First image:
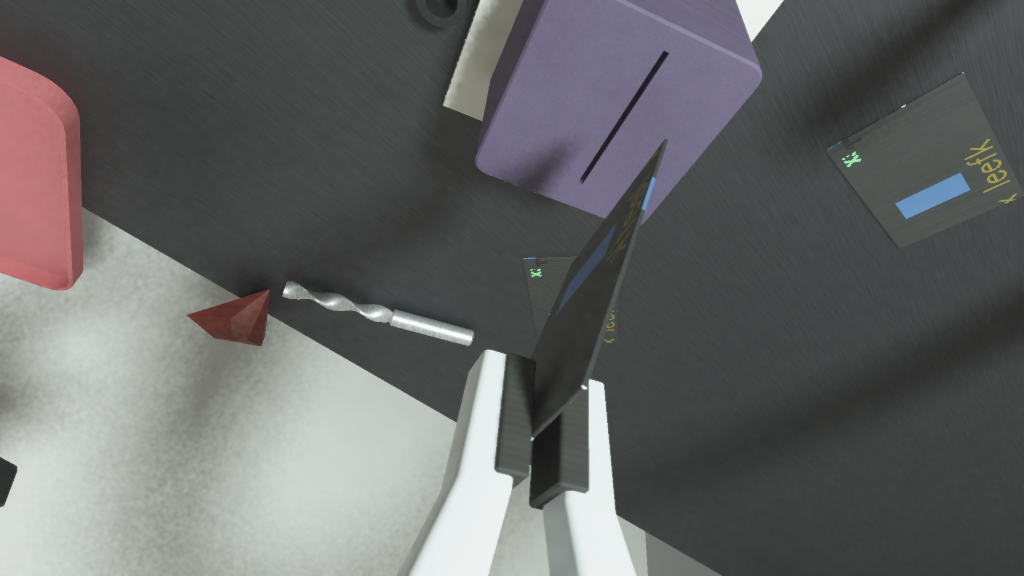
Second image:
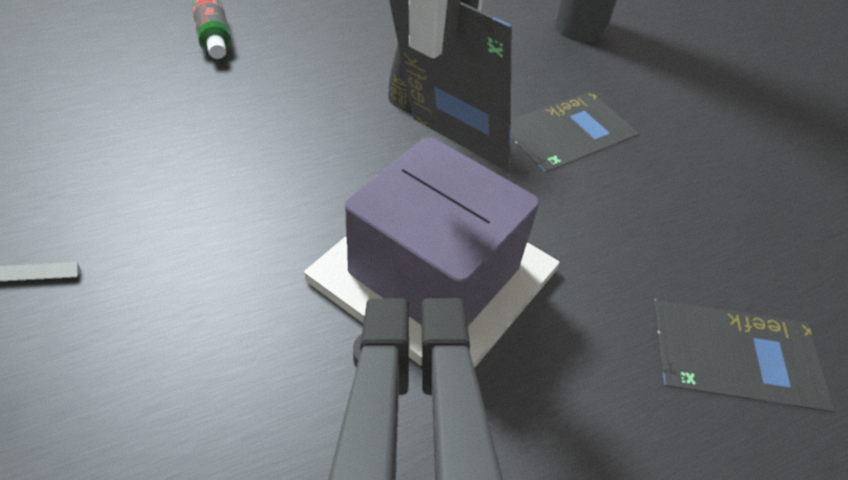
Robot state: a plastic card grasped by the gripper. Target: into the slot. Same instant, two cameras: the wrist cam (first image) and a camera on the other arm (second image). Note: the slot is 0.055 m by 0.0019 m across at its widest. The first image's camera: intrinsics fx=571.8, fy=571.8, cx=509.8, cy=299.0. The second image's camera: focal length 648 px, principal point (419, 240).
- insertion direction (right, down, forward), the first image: [0.08, -0.77, 0.63]
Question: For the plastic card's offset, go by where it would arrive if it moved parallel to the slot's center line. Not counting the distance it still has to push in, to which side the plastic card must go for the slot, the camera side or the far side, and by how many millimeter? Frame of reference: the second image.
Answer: To the far side, 2.5 mm.
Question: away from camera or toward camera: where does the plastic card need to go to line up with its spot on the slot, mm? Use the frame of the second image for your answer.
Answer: away from camera, 2.5 mm
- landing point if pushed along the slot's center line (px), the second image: (451, 200)
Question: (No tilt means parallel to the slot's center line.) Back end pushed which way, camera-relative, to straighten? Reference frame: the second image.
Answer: Away from the camera.
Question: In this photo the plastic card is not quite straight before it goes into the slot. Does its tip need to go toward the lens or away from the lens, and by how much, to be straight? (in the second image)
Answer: Toward the lens, 14°
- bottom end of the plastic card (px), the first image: (614, 208)
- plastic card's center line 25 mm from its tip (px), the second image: (456, 109)
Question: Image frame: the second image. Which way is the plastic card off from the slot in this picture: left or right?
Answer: right
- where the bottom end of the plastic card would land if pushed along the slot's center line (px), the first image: (611, 135)
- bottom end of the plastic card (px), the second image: (460, 144)
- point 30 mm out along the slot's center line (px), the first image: (622, 183)
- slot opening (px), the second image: (444, 195)
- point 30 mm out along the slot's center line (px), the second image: (450, 150)
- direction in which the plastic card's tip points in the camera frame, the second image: [0.12, 0.46, 0.88]
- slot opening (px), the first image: (618, 124)
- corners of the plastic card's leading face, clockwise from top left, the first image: (662, 142), (665, 143), (575, 262), (573, 261)
